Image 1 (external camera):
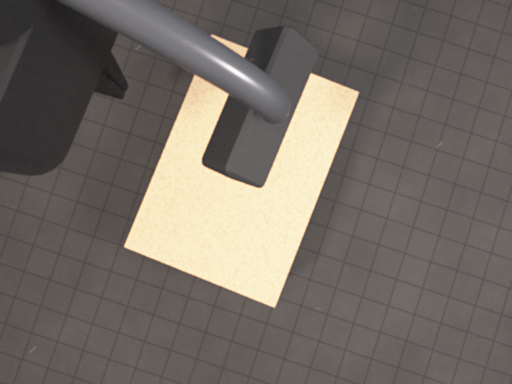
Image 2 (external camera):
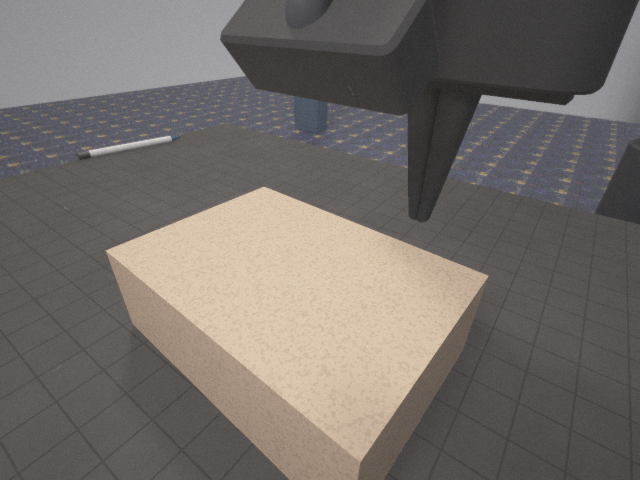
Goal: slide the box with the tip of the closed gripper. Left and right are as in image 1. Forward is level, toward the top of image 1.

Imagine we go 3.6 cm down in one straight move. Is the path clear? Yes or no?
Yes
